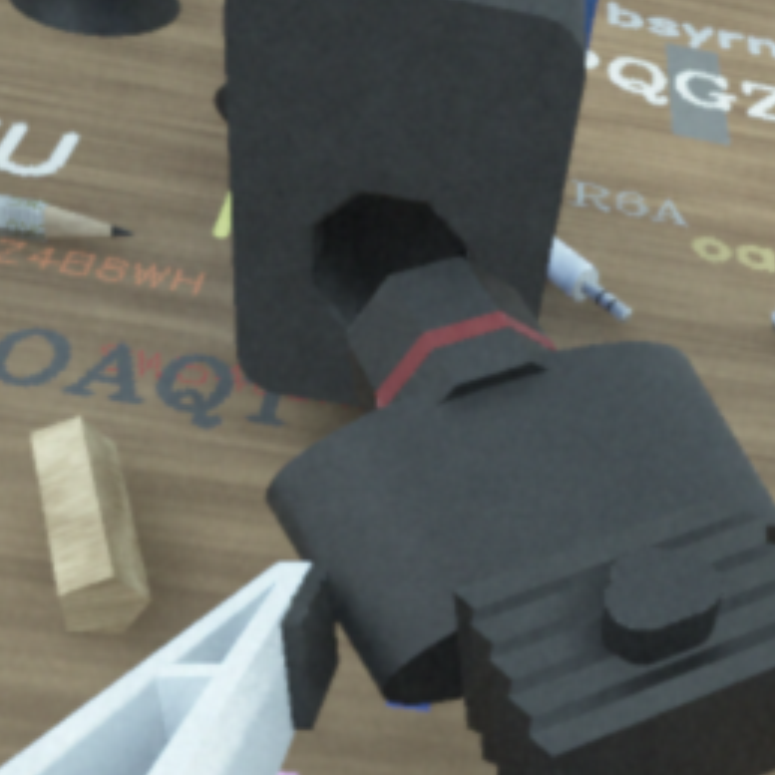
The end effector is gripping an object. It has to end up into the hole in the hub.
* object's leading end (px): (431, 335)
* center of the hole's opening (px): (389, 271)
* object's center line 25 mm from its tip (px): (505, 459)
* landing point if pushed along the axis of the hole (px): (446, 212)
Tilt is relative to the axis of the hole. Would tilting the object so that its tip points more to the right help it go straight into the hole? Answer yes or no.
yes
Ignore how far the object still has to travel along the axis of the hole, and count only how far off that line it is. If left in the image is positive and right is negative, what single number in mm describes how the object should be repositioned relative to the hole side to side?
+7.3 mm
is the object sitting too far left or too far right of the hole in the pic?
too far right
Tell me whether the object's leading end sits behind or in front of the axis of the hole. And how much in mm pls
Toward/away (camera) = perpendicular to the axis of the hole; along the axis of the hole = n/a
12.2 mm in front
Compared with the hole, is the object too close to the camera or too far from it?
Too close
